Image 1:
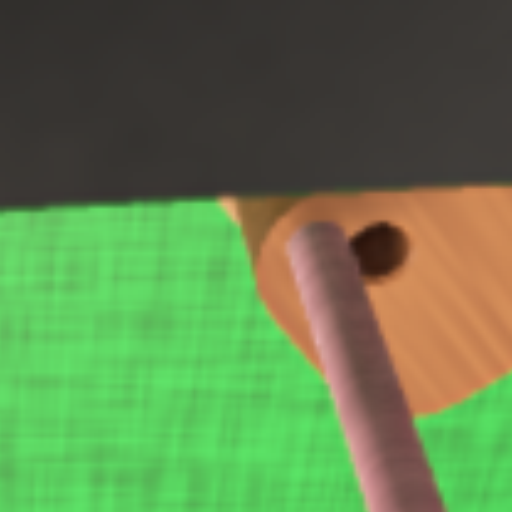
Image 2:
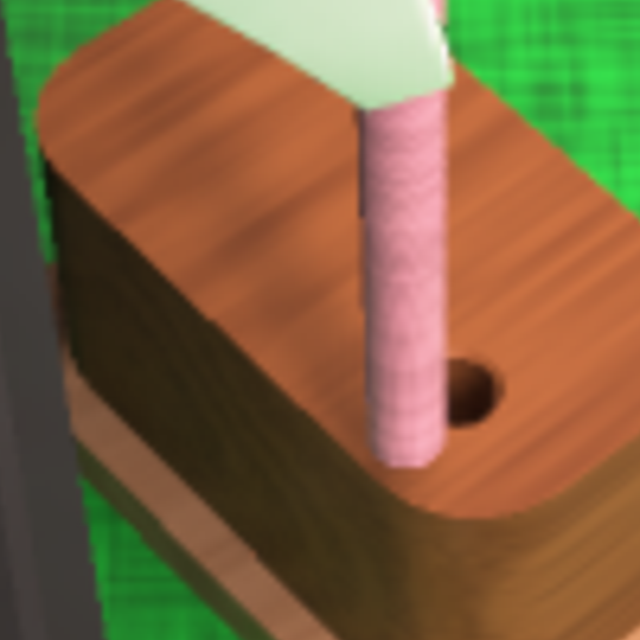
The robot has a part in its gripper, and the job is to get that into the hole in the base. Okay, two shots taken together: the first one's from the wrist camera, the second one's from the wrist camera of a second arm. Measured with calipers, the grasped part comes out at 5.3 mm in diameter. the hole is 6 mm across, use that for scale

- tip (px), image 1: [318, 246]
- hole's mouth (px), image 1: [379, 253]
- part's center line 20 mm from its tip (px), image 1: [367, 393]
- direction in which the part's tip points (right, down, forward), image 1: [-0.24, -0.59, 0.77]
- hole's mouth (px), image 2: [454, 388]
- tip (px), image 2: [406, 436]
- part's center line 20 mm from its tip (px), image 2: [402, 256]
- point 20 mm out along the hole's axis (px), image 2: [455, 210]
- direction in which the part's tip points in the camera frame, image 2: [-0.01, 0.61, 0.79]
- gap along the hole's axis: 4 mm
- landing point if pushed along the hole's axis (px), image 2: [406, 470]
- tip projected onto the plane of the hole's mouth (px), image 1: [309, 219]
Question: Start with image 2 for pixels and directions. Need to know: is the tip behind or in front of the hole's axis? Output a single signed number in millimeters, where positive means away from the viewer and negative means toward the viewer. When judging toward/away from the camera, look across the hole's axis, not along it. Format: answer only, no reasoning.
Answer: -7
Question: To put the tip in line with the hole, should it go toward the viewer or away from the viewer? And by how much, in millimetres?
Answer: 7 mm away
